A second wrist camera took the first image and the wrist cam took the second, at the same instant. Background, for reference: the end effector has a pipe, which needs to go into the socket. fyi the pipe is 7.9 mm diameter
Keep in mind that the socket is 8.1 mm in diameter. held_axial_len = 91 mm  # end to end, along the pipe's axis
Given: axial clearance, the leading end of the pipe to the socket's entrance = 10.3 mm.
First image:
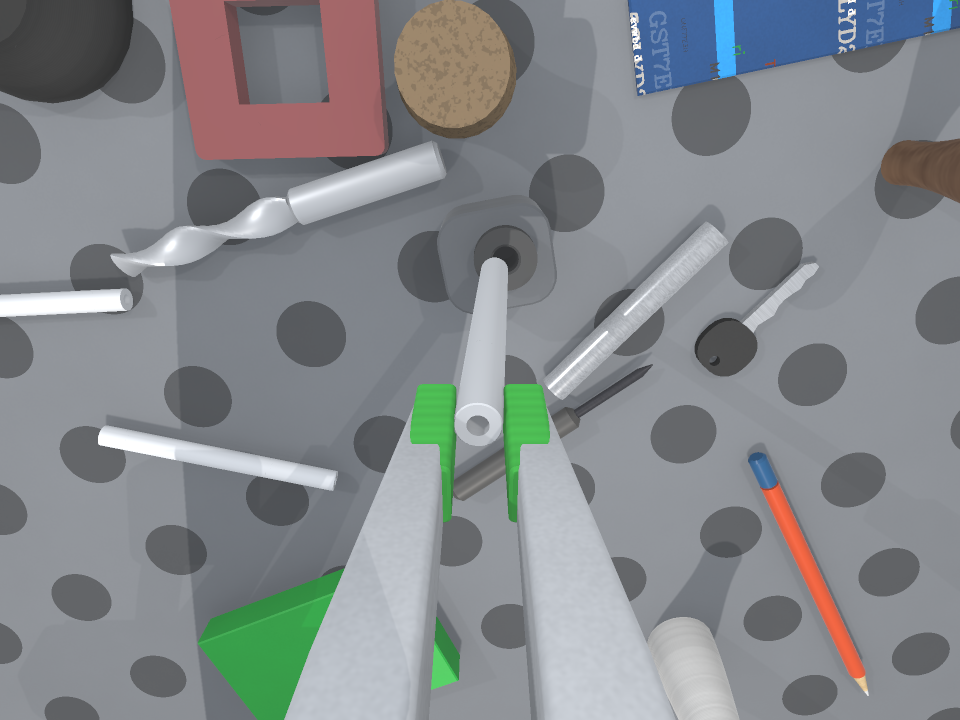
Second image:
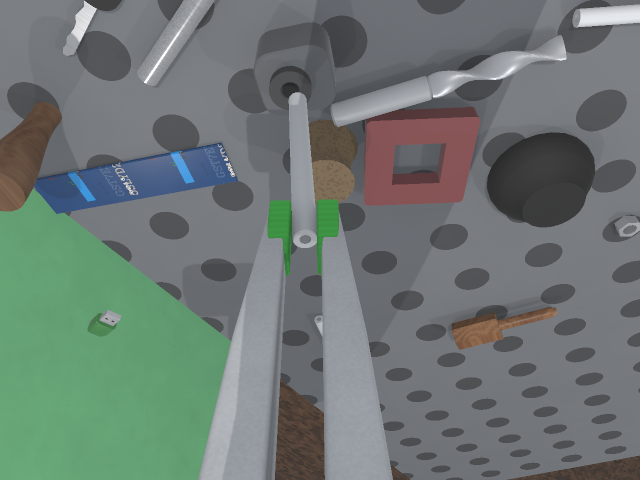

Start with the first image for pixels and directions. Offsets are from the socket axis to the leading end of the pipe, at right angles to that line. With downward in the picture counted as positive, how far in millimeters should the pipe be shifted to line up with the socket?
-1.1 mm

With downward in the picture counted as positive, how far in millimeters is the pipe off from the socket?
+1.1 mm

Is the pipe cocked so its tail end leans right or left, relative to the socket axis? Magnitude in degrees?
Left, 3°

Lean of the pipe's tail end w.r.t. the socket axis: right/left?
Left

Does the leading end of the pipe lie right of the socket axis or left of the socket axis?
Left

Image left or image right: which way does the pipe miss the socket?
Image left

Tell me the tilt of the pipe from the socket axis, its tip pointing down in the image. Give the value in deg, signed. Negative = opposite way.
-3
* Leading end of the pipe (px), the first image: [494, 270]
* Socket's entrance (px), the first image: [505, 259]
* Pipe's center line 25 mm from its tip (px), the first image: [491, 297]
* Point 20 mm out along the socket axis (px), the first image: [508, 274]
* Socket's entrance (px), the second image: [290, 91]
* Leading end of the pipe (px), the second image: [297, 100]
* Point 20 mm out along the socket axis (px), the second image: [288, 114]
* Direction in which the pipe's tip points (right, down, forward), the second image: [-0.06, -0.68, 0.73]
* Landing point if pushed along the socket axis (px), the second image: [298, 88]
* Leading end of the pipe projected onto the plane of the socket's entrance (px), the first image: [493, 263]

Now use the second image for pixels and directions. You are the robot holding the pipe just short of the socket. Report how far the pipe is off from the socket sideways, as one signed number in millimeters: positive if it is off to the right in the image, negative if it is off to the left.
+3.5 mm

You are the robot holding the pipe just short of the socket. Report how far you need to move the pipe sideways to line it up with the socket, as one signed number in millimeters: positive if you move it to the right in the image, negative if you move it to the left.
-3.5 mm
